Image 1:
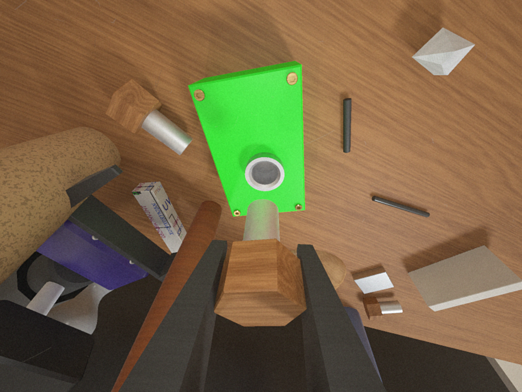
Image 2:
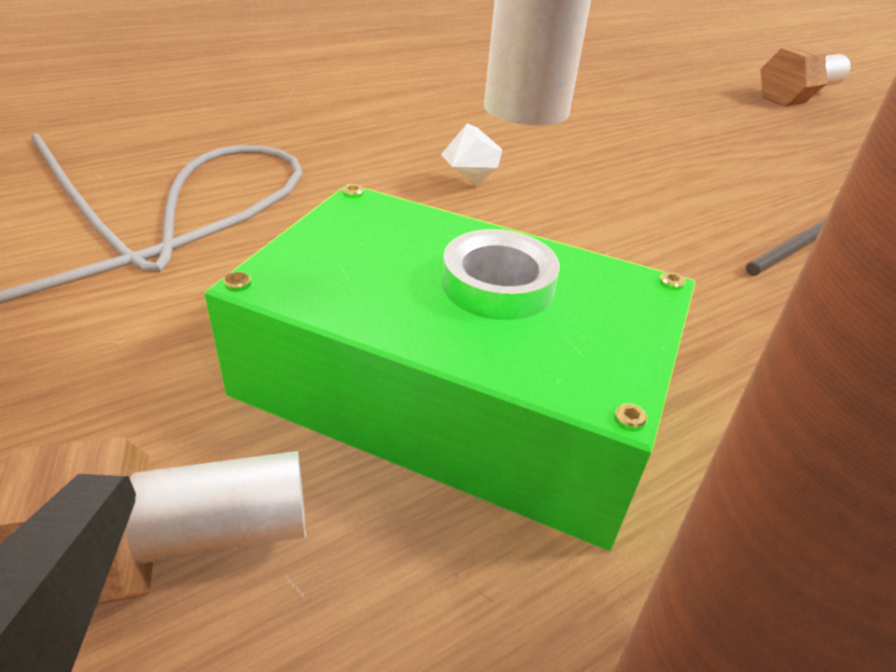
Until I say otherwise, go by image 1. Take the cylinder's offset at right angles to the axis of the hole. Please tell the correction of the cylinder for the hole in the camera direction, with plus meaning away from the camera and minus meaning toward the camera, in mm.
-1 mm
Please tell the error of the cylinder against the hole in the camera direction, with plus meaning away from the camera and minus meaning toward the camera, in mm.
+1 mm
